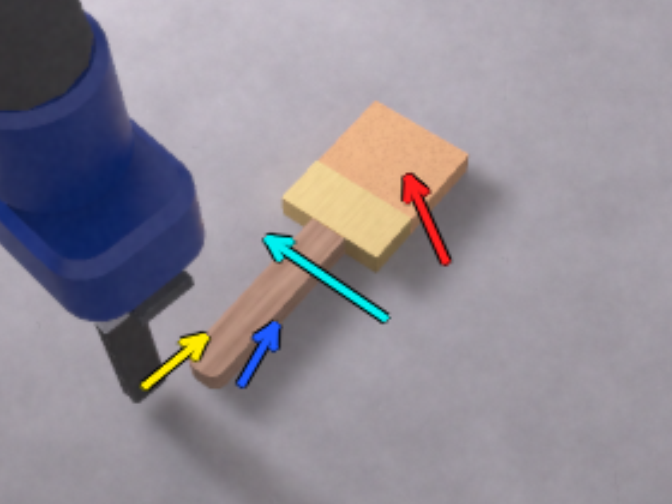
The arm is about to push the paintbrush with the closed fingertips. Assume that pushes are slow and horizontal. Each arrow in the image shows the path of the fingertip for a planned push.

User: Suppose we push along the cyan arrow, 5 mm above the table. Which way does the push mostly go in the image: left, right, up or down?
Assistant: left

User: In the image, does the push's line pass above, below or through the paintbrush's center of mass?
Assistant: Below it

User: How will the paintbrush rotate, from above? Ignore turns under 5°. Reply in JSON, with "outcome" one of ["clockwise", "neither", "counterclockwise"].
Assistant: {"outcome": "clockwise"}
